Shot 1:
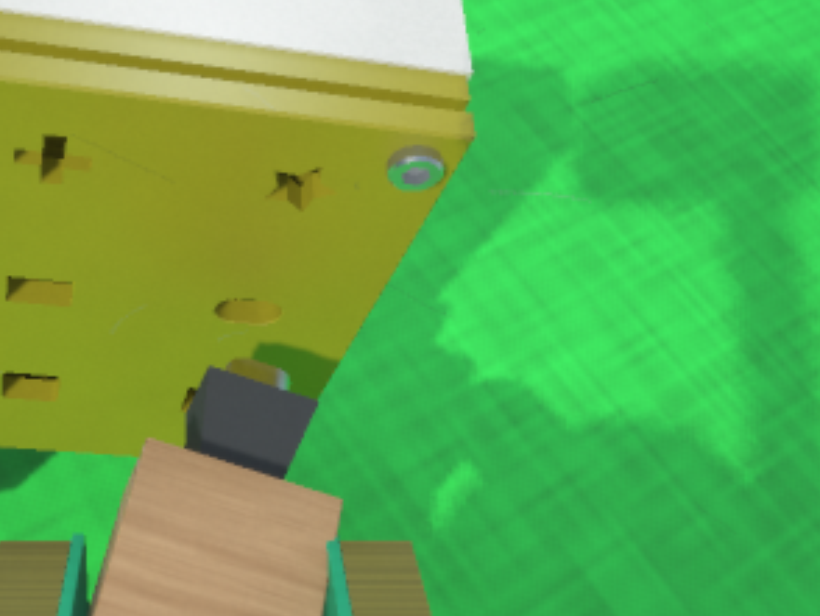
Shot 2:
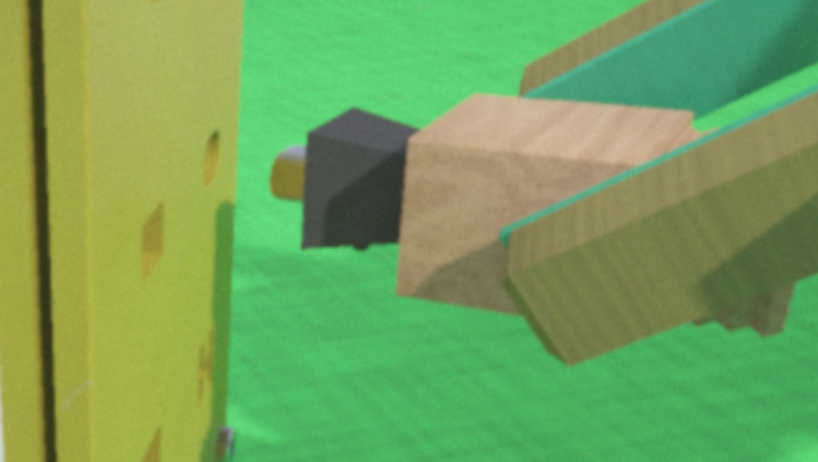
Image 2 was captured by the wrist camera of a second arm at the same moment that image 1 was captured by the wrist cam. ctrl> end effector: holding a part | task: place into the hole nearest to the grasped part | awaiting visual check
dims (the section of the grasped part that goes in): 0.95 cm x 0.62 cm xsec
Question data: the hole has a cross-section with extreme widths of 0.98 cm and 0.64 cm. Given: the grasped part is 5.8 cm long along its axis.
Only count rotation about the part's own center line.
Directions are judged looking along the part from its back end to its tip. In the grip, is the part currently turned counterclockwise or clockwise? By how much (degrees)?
clockwise, 13°

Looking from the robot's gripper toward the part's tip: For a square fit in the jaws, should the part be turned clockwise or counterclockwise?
counterclockwise
